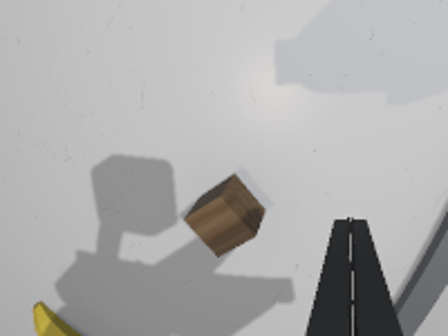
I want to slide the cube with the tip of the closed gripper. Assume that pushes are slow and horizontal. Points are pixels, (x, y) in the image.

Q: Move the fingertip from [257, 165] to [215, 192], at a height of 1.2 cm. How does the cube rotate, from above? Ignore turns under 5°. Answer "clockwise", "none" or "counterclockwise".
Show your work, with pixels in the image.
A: In the image, it goes mostly left.
The center of mass is at [226, 215].
The push's line passes above the center of mass.
Pushing left, above the center of mass, turns it counterclockwise.
Answer: counterclockwise
